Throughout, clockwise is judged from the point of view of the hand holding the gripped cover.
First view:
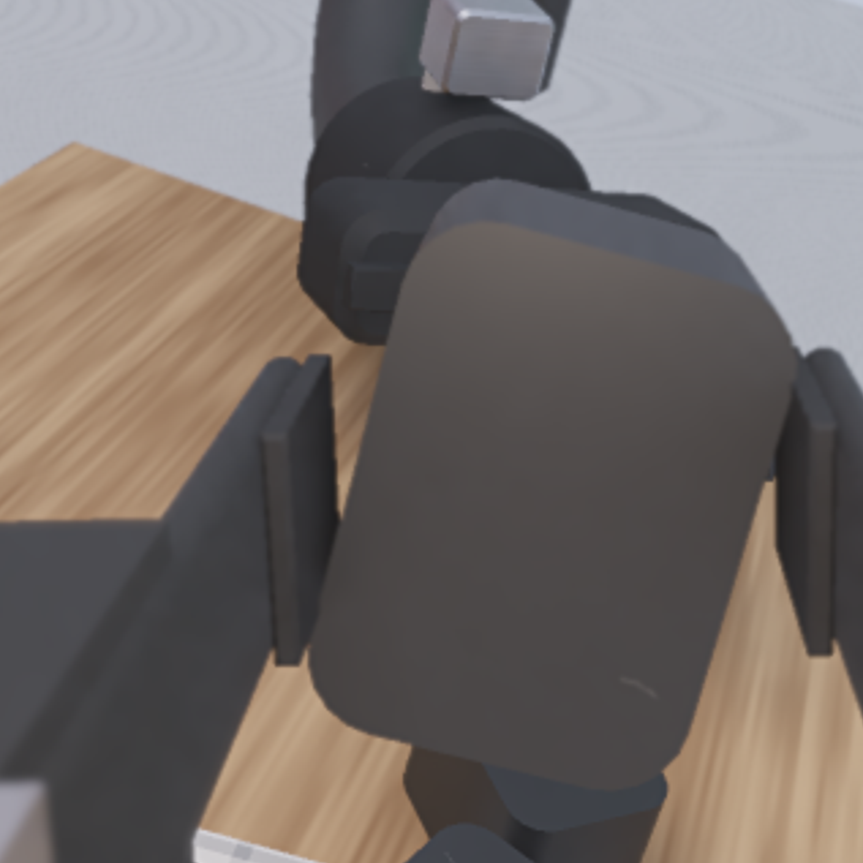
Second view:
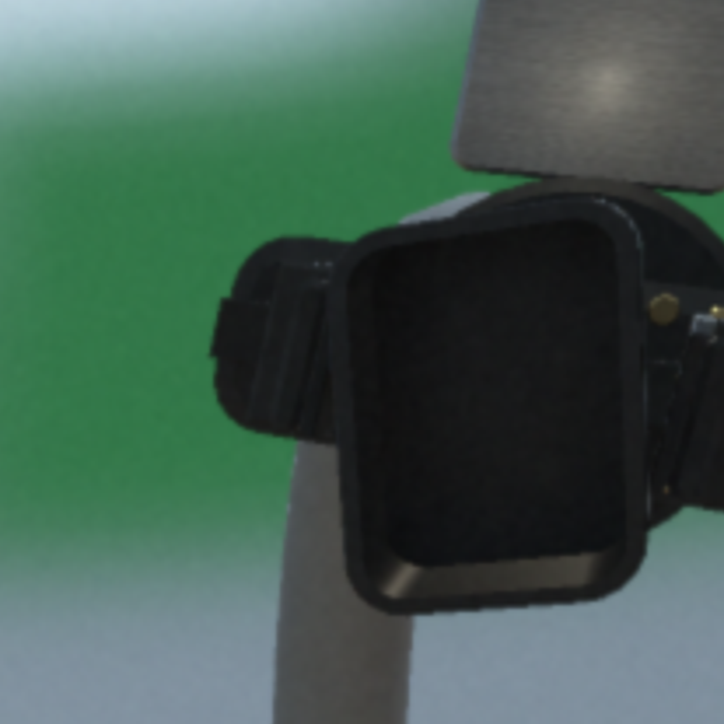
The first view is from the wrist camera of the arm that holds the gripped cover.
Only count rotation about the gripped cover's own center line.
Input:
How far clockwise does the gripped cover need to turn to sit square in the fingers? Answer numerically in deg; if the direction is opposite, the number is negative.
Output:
-16

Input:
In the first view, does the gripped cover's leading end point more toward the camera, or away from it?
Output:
Away
